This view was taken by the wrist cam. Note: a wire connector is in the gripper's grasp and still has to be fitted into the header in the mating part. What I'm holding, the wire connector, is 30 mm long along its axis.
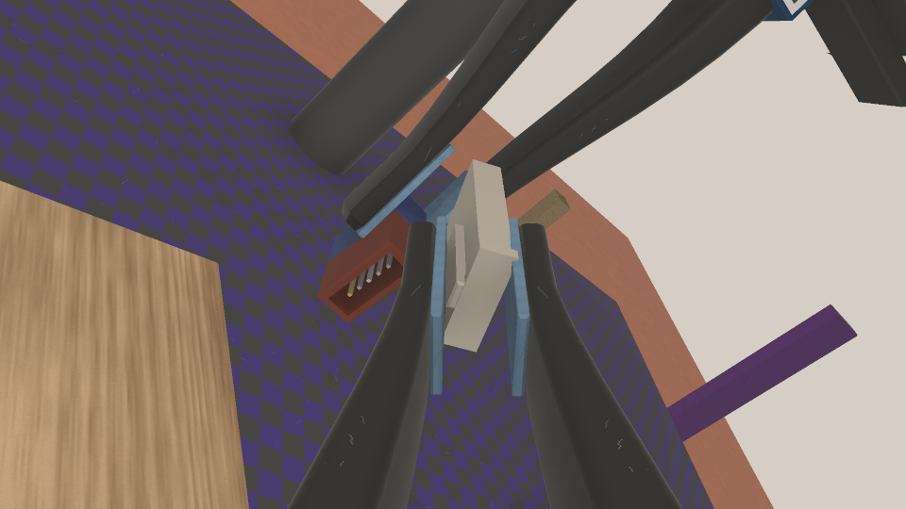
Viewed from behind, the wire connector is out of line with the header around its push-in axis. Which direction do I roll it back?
Clockwise
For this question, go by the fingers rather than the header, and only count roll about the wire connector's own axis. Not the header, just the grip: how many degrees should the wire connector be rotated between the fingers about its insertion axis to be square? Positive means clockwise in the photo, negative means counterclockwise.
-17.8°
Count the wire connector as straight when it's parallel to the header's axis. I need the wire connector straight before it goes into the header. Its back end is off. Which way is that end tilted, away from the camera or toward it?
Away from the camera.
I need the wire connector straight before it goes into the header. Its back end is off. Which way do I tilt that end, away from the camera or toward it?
Toward the camera.
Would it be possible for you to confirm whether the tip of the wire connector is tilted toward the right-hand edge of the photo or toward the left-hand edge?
It is tilted toward the left-hand edge.
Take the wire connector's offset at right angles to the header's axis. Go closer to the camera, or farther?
Farther.
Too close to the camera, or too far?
Too close.
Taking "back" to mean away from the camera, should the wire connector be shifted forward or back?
back
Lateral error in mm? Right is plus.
16.7 mm
